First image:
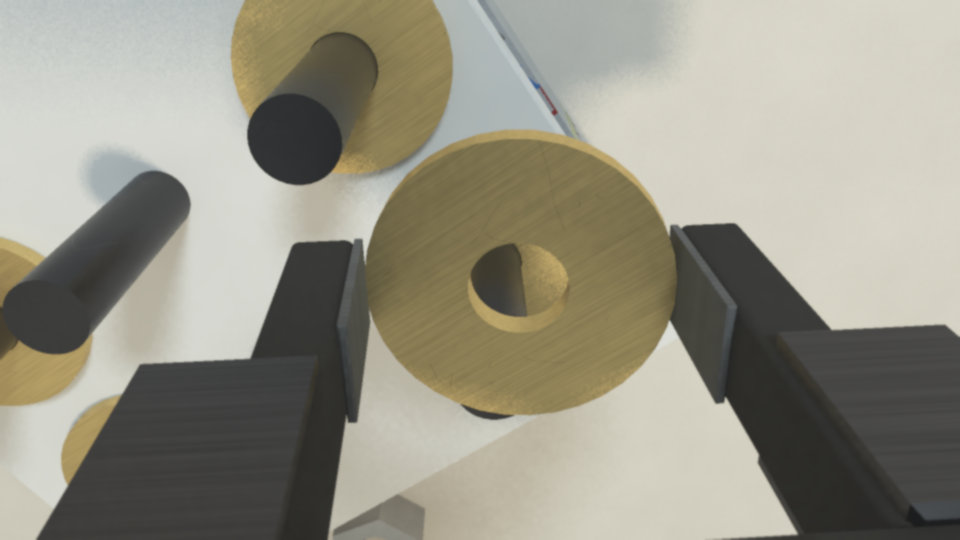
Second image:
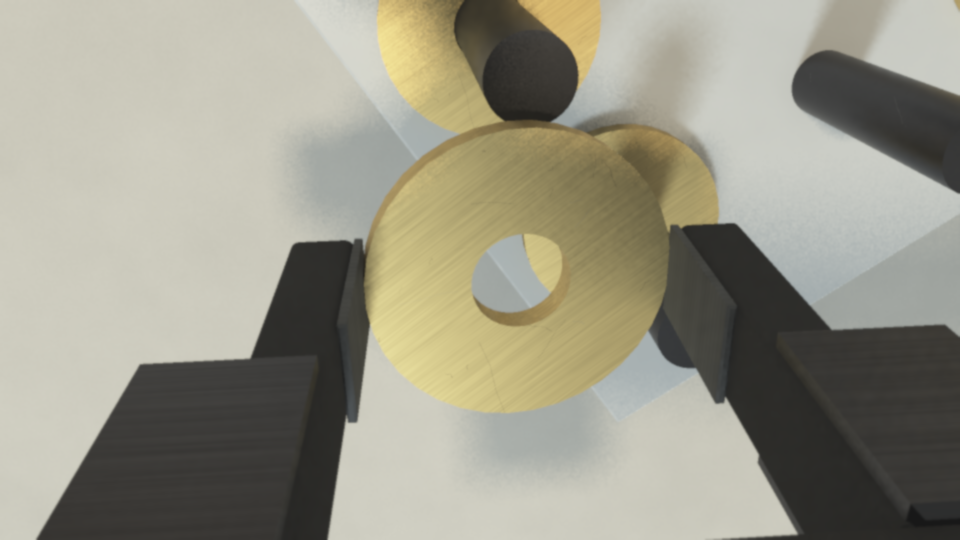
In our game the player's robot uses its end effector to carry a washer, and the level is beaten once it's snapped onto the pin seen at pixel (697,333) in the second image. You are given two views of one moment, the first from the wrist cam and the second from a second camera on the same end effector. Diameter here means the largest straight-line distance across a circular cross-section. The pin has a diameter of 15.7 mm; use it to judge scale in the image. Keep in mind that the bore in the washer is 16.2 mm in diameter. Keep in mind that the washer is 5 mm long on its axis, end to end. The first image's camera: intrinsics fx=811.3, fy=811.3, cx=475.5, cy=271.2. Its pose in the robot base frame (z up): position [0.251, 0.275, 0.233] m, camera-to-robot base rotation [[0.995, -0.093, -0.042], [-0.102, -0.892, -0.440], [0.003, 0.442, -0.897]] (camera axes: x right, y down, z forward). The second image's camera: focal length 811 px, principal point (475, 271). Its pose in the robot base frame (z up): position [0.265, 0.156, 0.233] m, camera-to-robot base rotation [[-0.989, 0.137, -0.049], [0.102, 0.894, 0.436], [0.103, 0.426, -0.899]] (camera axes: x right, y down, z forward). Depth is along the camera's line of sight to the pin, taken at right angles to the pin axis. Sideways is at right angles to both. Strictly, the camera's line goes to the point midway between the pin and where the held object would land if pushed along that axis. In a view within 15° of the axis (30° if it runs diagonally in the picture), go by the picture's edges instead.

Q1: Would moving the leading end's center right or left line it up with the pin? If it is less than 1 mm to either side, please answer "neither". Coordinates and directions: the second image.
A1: Right
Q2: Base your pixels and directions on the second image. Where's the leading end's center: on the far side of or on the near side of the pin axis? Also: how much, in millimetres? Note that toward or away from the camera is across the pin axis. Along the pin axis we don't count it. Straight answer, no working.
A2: 35.4 mm to the near side
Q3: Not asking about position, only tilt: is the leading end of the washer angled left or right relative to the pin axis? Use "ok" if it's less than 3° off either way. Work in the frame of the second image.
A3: Left
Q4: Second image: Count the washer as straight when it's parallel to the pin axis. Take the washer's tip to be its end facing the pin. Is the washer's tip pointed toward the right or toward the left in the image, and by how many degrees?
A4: Toward the left, 4.1°
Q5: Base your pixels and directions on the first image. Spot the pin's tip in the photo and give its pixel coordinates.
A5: (294, 140)
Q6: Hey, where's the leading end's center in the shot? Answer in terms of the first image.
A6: (519, 274)
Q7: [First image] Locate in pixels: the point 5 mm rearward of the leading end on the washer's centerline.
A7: (518, 288)
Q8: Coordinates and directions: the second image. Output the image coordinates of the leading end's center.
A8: (514, 268)
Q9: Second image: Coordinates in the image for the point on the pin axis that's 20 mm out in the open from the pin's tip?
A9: (739, 392)
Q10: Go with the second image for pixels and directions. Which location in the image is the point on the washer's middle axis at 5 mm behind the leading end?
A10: (521, 281)
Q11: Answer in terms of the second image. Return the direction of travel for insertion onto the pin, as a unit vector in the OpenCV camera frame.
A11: [-0.10, -0.43, 0.90]
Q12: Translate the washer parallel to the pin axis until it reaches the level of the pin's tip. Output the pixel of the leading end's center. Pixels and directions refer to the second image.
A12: (506, 245)
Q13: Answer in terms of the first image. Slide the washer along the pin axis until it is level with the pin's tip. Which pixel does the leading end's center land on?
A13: (516, 250)
